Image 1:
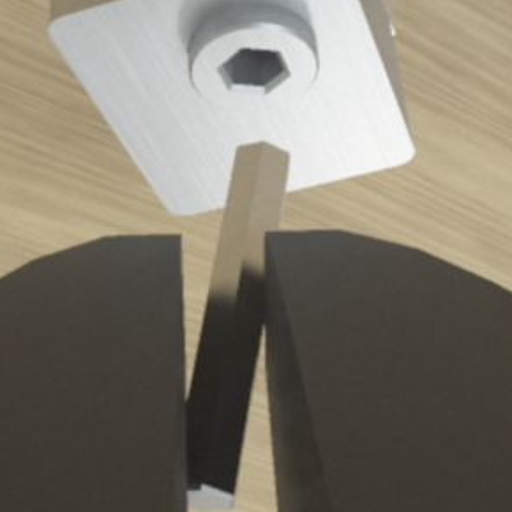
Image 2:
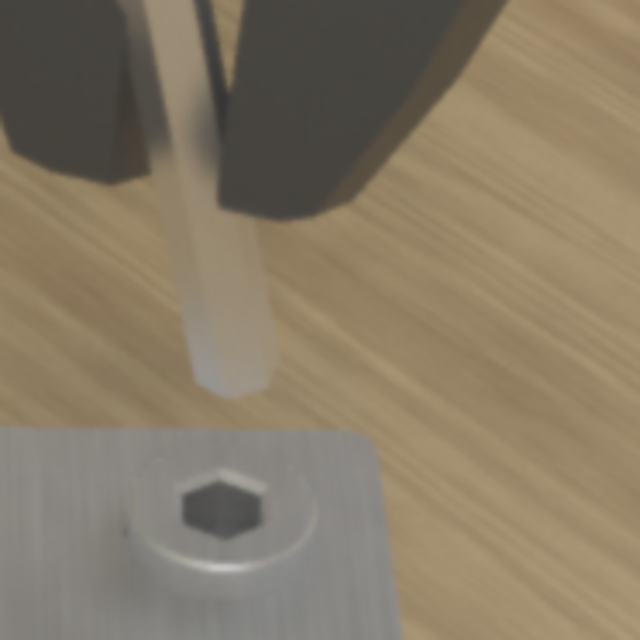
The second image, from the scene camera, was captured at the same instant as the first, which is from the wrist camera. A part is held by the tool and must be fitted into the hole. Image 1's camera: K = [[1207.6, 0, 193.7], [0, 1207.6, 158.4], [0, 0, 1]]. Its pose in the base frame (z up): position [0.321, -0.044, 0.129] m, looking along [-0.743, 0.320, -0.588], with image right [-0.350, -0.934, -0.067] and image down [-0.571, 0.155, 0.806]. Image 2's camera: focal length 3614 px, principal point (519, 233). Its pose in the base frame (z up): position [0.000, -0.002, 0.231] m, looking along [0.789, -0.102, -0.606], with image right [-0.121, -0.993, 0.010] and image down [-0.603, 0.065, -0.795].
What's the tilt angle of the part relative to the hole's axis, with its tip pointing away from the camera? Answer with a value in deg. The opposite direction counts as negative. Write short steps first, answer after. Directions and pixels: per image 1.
If it were straight, the part would be seen about 52° from end-on
It's seen about 56° from end-on
Its tail end leans 56 - 52 = 4° away from the camera, so its tip points toward the camera
Answer: -4

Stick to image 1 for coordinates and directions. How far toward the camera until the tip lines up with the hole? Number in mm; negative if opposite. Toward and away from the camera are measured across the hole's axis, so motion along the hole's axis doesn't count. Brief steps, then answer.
Image 1: tip at (263, 155), hole at (254, 71)
Image 2: tip at (238, 374), hole at (222, 503)
Let g be the gap along the axis, d the offset away from image 1's camera, and s the offset to the right in image 1
s ≈ 0.3 mm
In image 1 it looks 9.3 mm out along the axis: 0.74 g + 0.67 d = 9.3
In image 2 it looks 10.2 mm out along the axis: 0.75 g - 0.65 d - 0.1 s = 10.2
Solving: g = 13.1 mm, d = -0.6 mm
Answer: -0.6

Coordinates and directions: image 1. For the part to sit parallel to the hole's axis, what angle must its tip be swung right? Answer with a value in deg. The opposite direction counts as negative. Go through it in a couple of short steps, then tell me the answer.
Tip at (263, 155)
30 mm back along its center line: (218, 409)
If it were straight, that would be at (284, 404)
The difference has a component of 66.9 px left
At about 10.46 px/mm, that's 66.9 / 10.46 = 6.4 mm
Its tail end leans asin(6.4 / 30) = 12° that way, so its tip points right
Answer: -12

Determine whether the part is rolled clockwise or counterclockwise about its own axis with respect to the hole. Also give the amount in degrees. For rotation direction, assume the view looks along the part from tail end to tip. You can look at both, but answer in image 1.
19° clockwise

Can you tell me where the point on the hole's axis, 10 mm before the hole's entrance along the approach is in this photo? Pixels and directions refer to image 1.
(259, 138)

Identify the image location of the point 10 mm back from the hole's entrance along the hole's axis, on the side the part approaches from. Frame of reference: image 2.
(231, 407)

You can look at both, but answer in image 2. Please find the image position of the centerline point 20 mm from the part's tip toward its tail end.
(198, 171)

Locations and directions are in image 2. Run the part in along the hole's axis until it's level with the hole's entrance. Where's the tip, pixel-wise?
(227, 499)

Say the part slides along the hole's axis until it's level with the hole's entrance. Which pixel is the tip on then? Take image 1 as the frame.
(256, 68)
